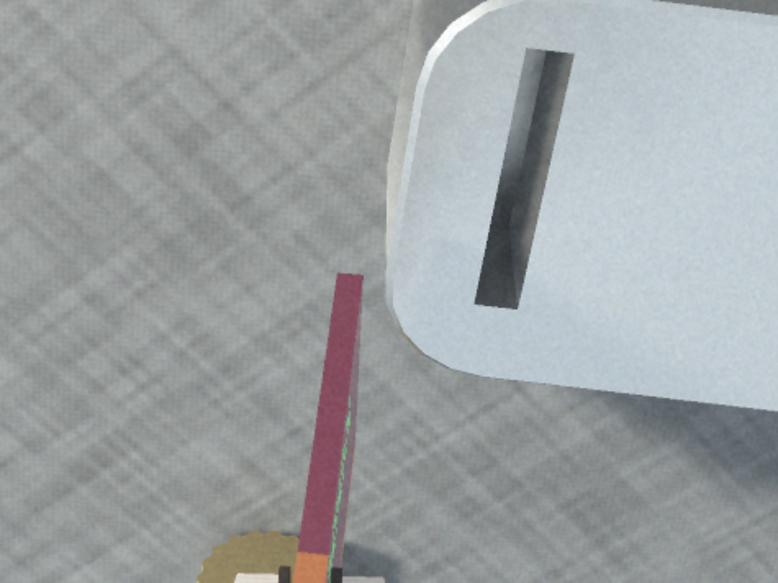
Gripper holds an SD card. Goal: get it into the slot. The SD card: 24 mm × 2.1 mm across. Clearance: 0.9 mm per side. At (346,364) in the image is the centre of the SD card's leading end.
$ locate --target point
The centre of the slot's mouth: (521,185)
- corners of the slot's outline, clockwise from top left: (526,47), (574,53), (517,309), (473,304)
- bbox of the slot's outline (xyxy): [473, 47, 574, 309]
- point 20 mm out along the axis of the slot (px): (540,336)
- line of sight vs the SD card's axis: 53°
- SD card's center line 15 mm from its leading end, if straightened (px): (340,492)
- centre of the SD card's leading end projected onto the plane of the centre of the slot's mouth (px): (349,315)
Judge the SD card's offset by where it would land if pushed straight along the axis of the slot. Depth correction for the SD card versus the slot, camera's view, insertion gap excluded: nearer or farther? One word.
nearer
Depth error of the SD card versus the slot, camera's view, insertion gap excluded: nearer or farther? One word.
farther
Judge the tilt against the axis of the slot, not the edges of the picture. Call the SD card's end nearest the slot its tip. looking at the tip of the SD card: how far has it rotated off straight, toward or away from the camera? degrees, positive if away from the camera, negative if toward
-13°
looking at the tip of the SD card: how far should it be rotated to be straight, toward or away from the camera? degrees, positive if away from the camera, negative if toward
+13°
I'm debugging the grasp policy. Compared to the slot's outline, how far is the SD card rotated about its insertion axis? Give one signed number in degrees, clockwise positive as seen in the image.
-5°
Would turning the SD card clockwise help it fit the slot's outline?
Yes.
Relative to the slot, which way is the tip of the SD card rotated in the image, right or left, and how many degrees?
Right, 5 degrees
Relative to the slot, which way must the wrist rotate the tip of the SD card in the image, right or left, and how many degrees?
Left, 5 degrees
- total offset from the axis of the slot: 20.2 mm
